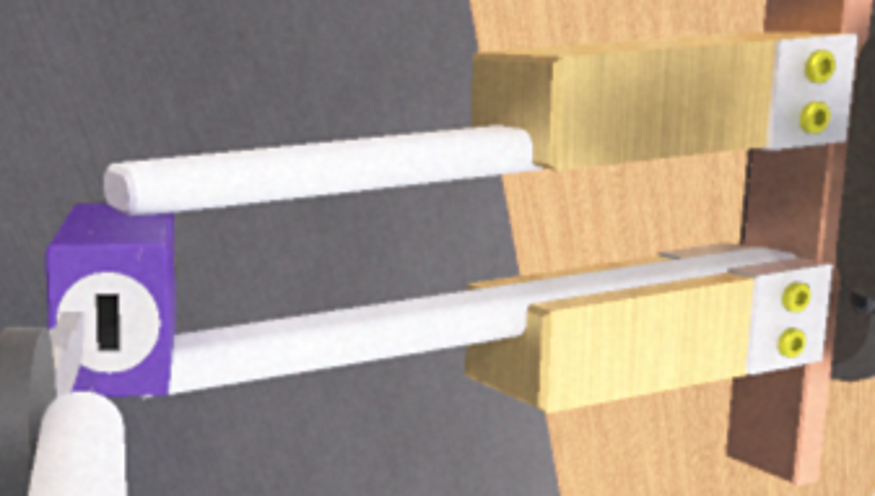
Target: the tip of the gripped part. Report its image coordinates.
[74, 320]

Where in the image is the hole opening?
[108, 322]

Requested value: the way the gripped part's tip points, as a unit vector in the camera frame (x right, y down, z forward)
[0.03, -0.28, 0.96]

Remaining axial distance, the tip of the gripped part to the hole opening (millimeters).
Hard to tell when looking along the axis: about 6 to 23 mm. A look from the side would help.

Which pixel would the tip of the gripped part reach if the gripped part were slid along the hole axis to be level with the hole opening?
[84, 295]

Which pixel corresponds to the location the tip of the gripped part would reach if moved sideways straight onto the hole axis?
[100, 350]

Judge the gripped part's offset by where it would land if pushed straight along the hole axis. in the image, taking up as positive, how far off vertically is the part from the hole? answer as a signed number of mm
+3.5 mm

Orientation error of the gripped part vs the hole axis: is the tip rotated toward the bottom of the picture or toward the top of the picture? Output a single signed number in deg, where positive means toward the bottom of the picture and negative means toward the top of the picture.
0
